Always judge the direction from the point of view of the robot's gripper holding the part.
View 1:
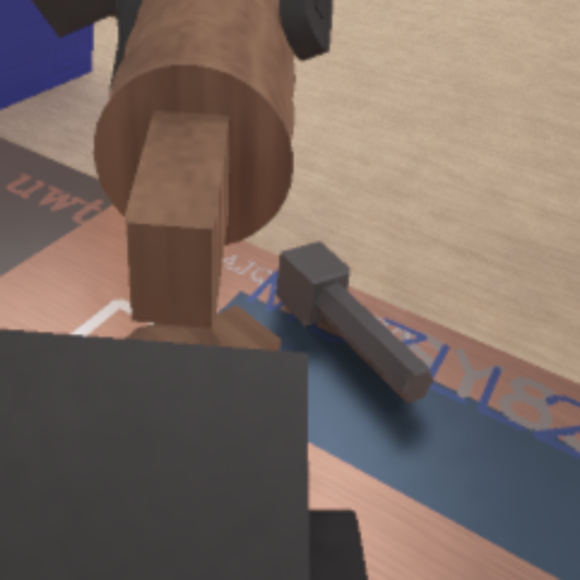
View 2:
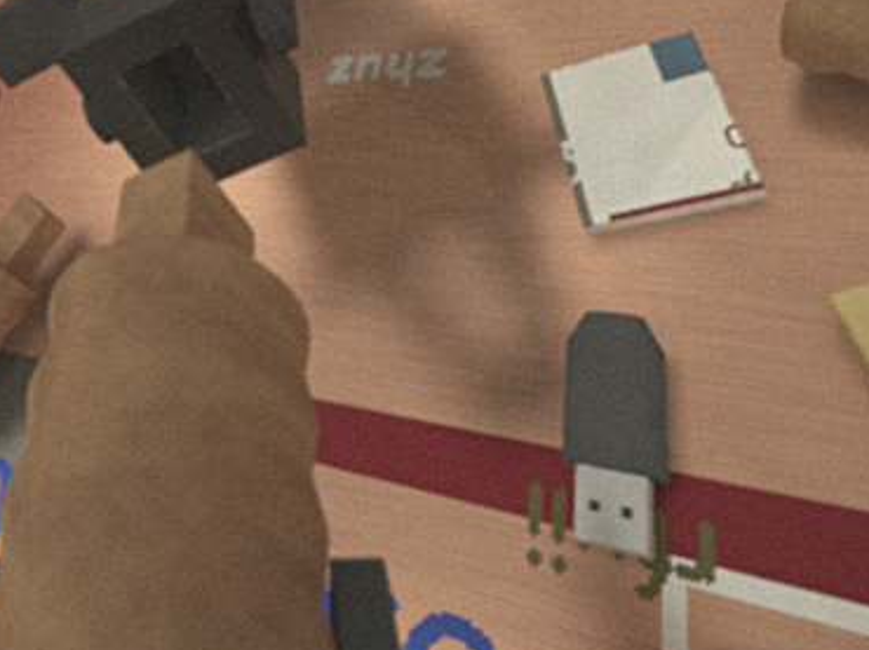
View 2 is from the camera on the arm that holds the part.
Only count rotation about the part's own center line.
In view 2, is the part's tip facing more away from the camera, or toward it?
away

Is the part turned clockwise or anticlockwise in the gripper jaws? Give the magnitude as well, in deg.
29 deg anticlockwise

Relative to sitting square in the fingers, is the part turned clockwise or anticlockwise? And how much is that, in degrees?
29 deg anticlockwise
